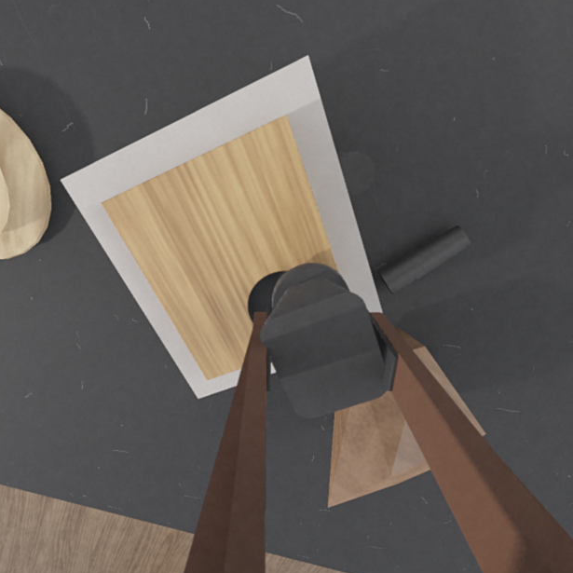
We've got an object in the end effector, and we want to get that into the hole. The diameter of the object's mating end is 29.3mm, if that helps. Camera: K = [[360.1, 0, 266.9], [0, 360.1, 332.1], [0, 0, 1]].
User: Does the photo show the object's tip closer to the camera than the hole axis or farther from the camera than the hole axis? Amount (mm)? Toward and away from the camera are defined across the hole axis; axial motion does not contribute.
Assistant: closer, 3 mm

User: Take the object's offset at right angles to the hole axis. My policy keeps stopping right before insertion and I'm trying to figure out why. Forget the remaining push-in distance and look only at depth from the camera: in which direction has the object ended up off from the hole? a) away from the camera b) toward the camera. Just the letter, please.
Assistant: b
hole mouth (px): (284, 306)
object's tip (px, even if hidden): (309, 295)
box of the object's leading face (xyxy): [278, 266, 339, 322]
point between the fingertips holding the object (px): (315, 322)
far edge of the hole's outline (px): (290, 337)
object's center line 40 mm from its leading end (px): (323, 346)
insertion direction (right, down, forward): [0.00, -0.47, 0.88]
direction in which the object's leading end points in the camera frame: [0.00, -0.47, 0.88]
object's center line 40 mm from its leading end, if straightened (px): (323, 346)
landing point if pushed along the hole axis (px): (308, 294)
